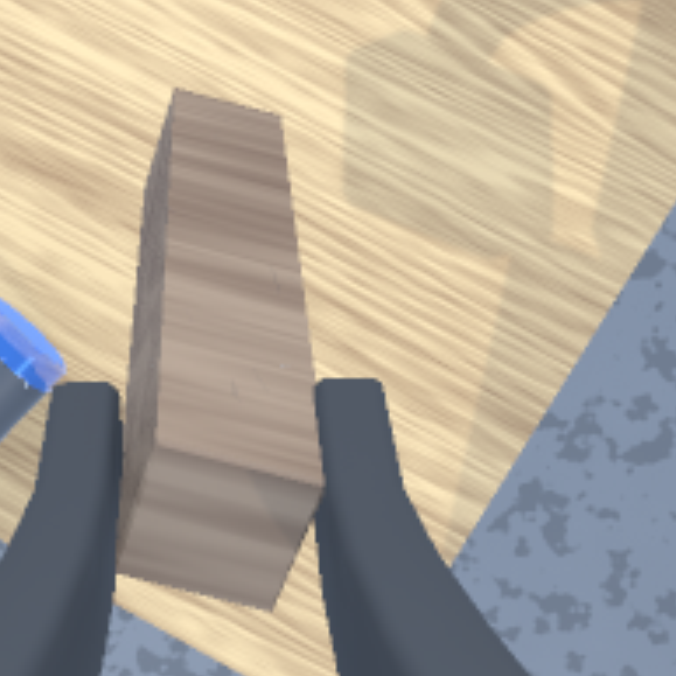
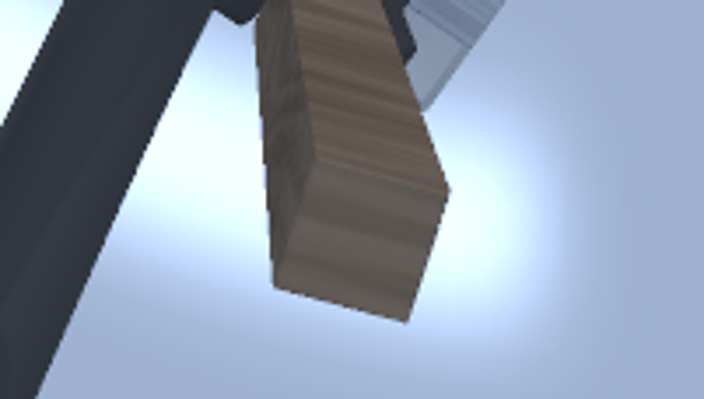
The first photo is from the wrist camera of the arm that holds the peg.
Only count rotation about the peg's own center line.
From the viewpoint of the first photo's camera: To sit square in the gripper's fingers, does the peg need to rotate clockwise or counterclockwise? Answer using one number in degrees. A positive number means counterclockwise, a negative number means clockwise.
18
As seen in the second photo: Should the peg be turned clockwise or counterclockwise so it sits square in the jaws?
clockwise
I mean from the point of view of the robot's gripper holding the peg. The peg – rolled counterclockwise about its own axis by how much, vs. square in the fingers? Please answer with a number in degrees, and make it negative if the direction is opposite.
-18
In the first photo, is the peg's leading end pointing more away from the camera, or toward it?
away
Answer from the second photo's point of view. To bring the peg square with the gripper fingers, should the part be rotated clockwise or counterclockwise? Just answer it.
clockwise
